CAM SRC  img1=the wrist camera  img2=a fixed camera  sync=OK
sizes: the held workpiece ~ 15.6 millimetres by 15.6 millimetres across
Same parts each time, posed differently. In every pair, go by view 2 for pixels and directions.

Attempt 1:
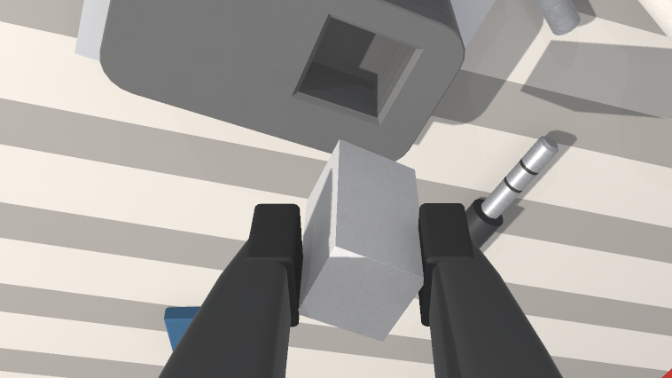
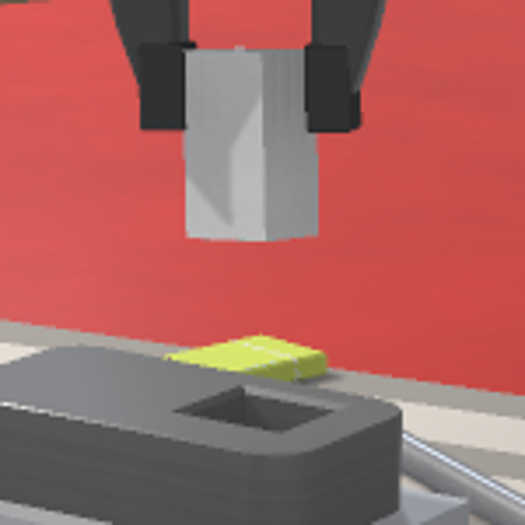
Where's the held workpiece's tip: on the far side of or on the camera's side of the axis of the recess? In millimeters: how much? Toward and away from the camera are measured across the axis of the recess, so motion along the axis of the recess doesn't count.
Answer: Camera's side, 4.5 mm
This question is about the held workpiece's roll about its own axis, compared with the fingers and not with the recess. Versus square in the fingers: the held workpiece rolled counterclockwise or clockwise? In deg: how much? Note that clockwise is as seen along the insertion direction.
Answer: Clockwise, 25°
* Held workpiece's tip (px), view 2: (253, 236)
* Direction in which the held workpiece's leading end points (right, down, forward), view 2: [-0.01, 0.99, 0.17]

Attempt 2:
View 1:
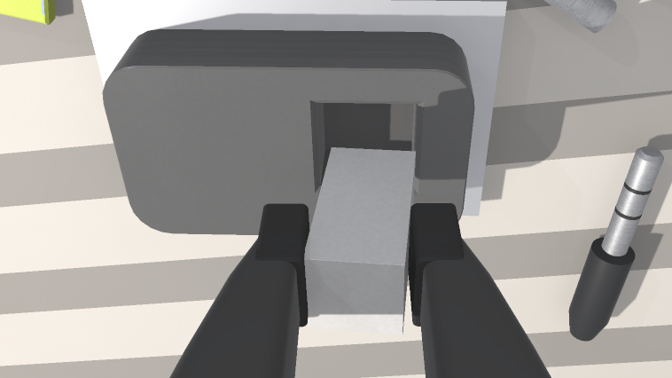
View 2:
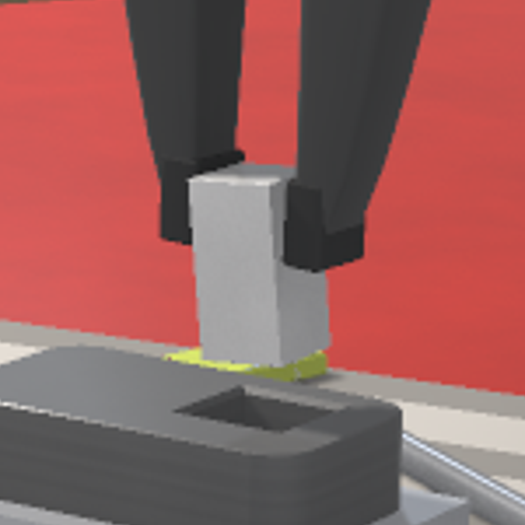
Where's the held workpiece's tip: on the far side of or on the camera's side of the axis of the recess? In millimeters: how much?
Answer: Camera's side, 1.8 mm
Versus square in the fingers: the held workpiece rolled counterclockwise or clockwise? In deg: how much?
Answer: Counterclockwise, 1°
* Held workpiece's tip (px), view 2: (266, 353)
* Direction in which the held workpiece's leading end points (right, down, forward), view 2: [0.02, 0.96, 0.29]

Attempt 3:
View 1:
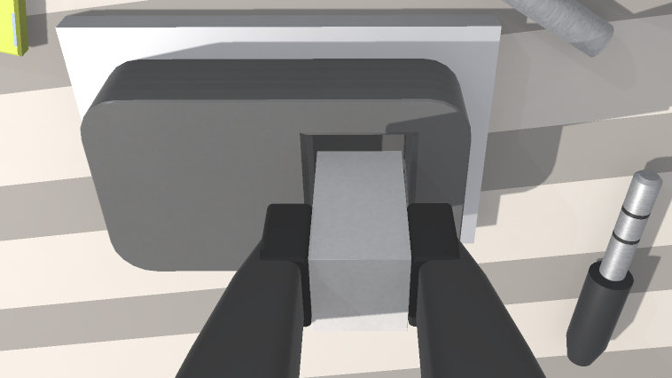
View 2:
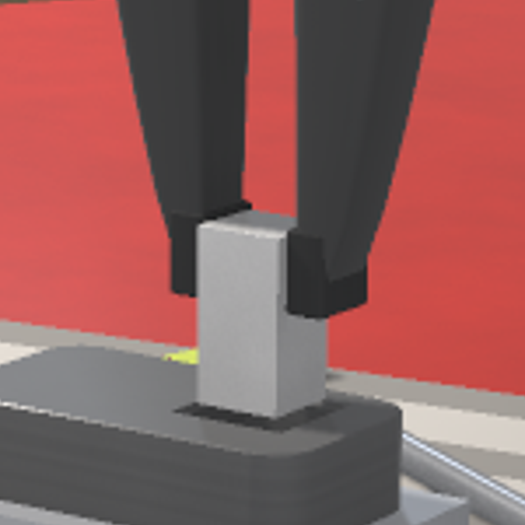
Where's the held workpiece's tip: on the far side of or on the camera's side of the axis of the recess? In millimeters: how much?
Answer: 0.0 mm
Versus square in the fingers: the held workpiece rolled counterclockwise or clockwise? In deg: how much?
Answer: 0°
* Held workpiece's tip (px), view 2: (261, 401)
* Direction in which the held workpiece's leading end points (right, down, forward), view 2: [-0.06, 0.95, 0.30]

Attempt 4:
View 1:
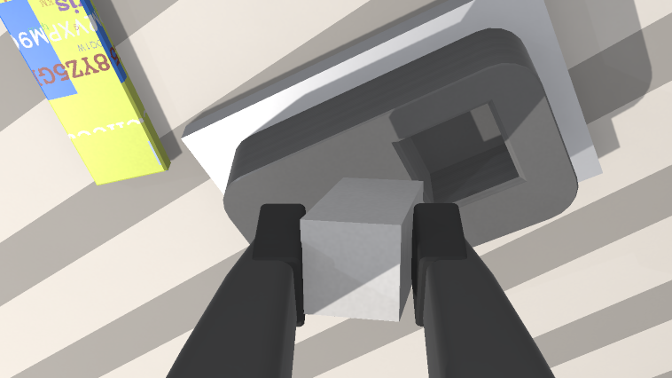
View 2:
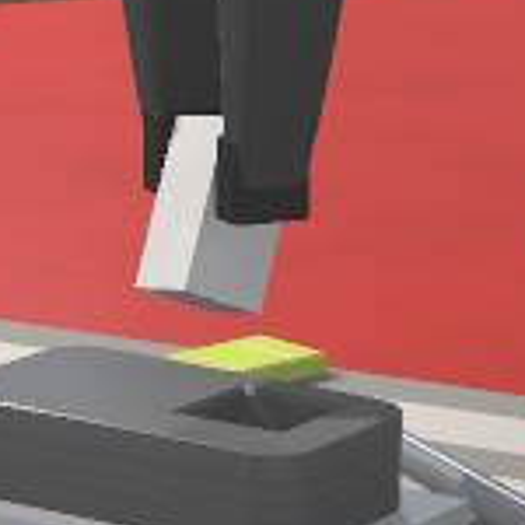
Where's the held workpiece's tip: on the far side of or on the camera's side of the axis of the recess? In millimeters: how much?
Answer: Far side, 13.0 mm
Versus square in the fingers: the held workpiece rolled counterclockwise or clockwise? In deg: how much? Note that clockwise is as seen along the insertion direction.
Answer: 0°
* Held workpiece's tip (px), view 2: (197, 301)
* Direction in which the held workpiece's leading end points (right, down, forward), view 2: [-0.22, 0.97, -0.09]
